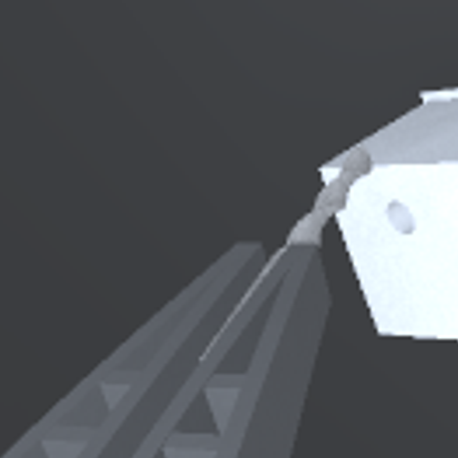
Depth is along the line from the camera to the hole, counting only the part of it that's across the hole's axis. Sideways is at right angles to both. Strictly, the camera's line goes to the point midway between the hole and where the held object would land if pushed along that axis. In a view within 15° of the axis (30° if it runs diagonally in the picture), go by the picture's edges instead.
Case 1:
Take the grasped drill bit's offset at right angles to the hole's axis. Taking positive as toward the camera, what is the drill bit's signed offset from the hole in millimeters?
+4.4 mm
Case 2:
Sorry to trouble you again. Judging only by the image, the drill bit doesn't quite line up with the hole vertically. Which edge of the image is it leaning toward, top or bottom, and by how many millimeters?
Top, 10.7 mm
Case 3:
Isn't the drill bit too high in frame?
Yes
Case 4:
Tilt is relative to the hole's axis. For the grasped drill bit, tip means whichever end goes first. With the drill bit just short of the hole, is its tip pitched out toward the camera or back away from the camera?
Back away from the camera
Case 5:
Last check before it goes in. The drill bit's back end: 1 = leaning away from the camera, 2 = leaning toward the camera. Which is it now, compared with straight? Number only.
2
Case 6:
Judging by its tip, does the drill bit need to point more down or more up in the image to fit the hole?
down
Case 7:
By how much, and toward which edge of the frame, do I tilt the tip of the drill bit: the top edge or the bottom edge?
12° toward the bottom edge
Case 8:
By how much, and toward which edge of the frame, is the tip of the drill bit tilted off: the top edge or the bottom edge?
12° toward the top edge
